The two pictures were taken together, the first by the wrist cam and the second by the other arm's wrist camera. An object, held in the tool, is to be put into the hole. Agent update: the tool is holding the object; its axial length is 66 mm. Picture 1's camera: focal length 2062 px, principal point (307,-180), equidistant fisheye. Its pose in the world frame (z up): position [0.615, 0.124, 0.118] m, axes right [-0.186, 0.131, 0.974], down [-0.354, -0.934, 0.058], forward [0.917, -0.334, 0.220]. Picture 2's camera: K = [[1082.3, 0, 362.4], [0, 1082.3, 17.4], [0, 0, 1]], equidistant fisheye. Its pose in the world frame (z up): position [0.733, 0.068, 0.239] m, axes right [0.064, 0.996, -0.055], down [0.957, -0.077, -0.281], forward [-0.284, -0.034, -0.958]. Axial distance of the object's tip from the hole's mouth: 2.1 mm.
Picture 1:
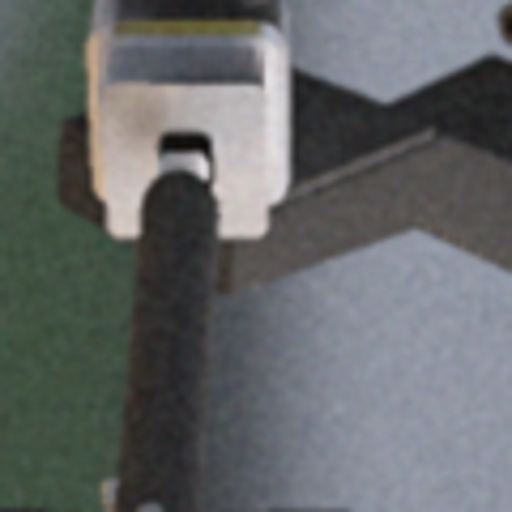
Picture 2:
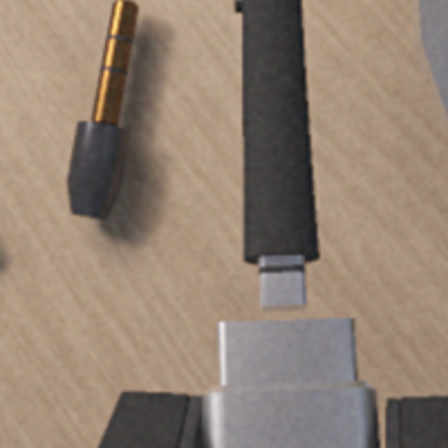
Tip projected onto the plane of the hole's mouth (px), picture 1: (184,163)
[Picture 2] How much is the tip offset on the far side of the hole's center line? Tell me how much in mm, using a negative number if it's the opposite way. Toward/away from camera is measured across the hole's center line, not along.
0
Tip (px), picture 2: (283,308)
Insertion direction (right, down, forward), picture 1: [-0.02, -0.35, 0.94]
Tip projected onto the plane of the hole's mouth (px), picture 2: (284,330)
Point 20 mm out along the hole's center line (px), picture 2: (278,123)
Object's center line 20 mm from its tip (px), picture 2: (275,103)
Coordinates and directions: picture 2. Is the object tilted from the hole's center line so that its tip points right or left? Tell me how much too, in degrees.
0°
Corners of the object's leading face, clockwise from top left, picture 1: (158,151), (206,152), (207,206), (160,206)
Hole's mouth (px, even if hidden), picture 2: (286,330)
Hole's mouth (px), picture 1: (185,162)
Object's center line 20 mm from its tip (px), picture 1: (169,354)
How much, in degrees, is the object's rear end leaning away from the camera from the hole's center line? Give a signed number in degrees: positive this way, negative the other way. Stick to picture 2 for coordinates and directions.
0
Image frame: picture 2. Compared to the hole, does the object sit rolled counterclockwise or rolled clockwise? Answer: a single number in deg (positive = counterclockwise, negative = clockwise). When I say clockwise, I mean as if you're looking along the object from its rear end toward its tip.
0
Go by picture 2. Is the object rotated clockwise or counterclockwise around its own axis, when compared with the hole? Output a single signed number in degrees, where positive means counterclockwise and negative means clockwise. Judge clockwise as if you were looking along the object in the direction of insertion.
0
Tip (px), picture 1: (182,179)
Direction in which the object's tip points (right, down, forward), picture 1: [-0.01, -0.35, 0.94]
